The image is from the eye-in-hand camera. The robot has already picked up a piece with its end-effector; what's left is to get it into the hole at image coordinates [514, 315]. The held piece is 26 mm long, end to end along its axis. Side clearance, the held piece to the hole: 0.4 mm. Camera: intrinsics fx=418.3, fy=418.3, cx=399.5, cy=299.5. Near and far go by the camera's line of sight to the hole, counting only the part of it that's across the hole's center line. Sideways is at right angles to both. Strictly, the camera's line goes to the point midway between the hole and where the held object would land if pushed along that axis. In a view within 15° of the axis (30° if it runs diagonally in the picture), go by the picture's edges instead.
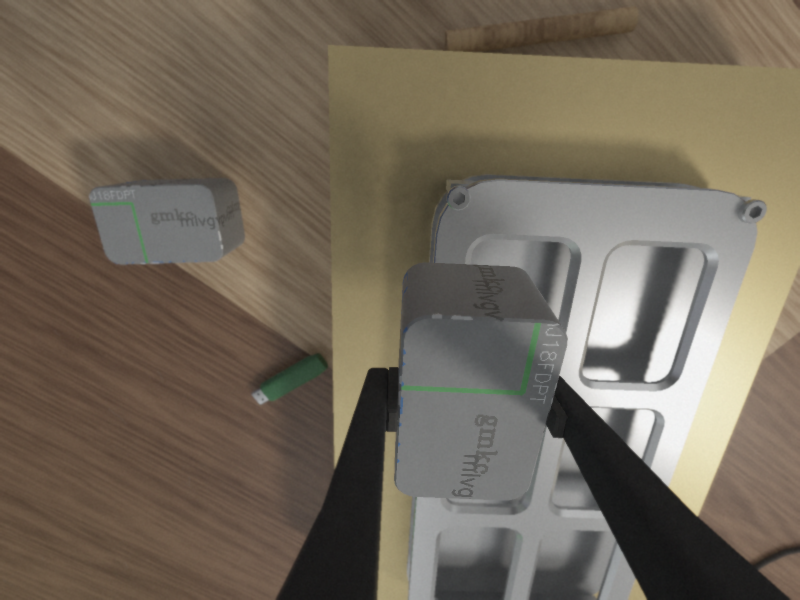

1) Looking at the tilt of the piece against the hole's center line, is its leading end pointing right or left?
right
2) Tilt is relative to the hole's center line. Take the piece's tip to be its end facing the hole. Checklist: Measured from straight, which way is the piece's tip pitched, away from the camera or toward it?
The tip is pitched 5° toward the camera.
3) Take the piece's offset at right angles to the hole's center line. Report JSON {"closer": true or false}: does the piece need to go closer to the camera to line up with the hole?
{"closer": false}
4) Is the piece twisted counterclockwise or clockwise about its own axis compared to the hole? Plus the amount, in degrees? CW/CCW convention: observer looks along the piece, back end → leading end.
0 degrees
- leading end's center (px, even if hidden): [458, 349]
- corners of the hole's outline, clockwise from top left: [474, 239], [578, 244], [550, 382], [458, 379]
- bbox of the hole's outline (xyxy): [458, 239, 578, 382]
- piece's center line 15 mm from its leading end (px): [465, 386]
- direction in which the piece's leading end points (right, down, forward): [0.01, -0.45, 0.89]
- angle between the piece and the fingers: 7 degrees
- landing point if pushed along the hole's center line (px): [447, 308]
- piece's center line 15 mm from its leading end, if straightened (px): [466, 381]
